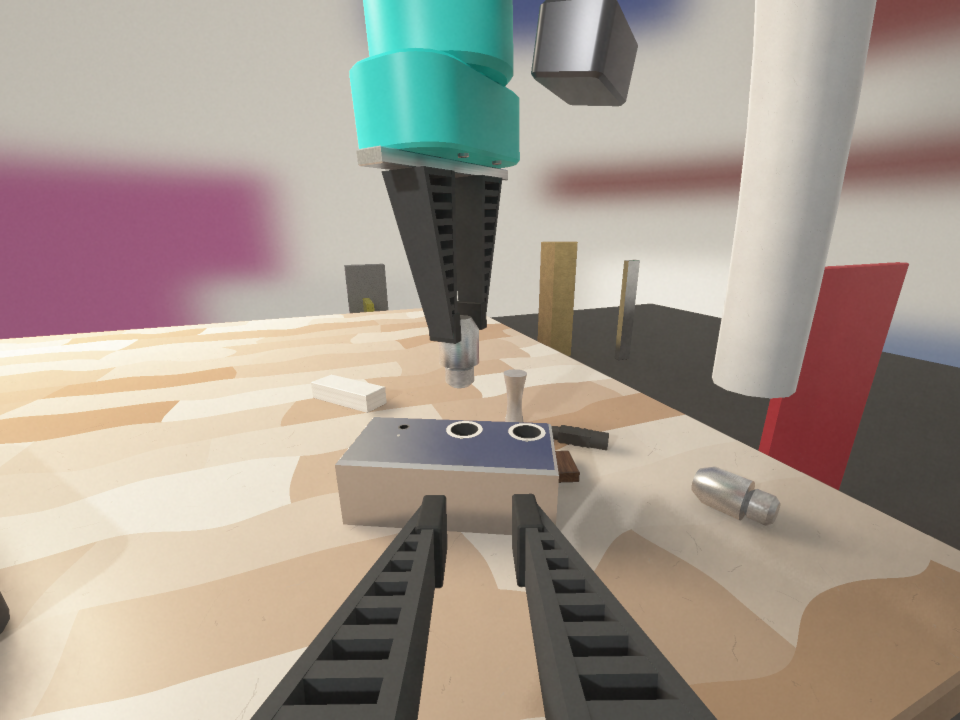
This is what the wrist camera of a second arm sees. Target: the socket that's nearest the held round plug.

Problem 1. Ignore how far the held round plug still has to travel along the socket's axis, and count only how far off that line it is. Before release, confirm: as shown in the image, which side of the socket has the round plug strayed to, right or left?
Left
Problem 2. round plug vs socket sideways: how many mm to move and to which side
2 mm, right
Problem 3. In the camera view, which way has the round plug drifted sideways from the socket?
To the left
